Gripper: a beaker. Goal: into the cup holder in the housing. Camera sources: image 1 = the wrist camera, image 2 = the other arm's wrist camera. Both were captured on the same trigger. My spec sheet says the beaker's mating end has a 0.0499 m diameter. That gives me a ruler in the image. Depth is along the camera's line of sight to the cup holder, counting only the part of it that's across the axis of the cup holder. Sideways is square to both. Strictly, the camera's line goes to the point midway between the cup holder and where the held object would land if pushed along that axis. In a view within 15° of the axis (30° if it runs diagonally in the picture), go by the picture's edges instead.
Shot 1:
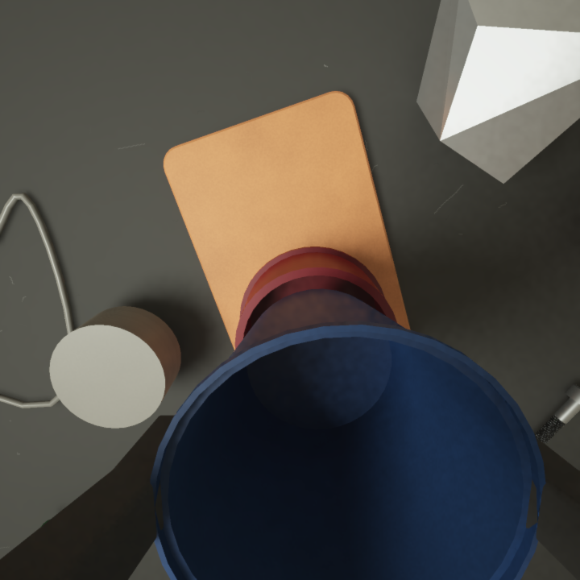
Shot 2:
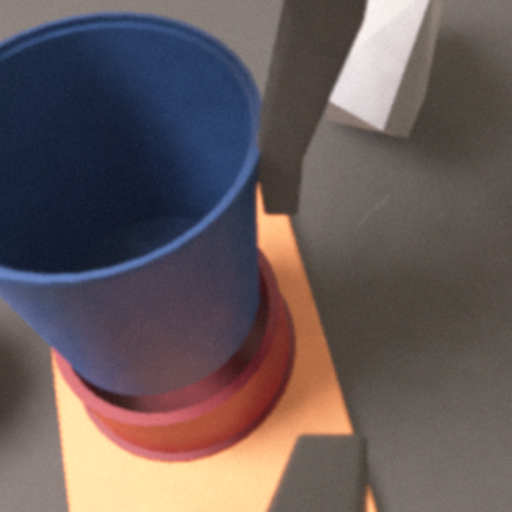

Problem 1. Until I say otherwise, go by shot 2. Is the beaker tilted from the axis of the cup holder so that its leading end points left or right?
left

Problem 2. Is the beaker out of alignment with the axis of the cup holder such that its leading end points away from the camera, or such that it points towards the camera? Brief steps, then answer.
If it were straight, the beaker would be seen about 27° from end-on
It's seen about 31° from end-on
Its rear end leans 31 - 27 = 4° away from the camera, so its leading end points towards the camera
=> towards

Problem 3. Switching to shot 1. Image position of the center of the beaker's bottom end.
[318, 362]

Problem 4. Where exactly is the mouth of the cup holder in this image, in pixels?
[317, 347]

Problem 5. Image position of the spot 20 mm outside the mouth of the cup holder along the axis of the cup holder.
[321, 375]

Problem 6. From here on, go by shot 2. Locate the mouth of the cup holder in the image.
[167, 311]

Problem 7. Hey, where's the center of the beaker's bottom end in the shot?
[158, 299]

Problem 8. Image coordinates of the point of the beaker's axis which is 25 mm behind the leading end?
[136, 246]

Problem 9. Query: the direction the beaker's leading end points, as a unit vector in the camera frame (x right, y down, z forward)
[-0.02, 0.61, 0.79]

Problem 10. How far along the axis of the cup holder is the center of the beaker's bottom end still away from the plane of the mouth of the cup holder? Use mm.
9.6 mm

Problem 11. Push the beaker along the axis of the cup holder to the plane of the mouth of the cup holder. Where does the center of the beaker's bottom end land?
[166, 314]

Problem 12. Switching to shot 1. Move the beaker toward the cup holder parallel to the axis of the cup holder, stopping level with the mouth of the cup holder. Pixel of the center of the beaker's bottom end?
[317, 349]

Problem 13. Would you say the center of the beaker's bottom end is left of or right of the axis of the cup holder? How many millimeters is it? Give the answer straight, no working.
0.1 mm left

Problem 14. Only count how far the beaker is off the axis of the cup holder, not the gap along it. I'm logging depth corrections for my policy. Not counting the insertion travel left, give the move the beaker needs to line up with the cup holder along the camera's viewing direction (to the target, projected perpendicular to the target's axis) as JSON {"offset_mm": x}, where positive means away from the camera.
{"offset_mm": -0.8}

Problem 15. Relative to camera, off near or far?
Far
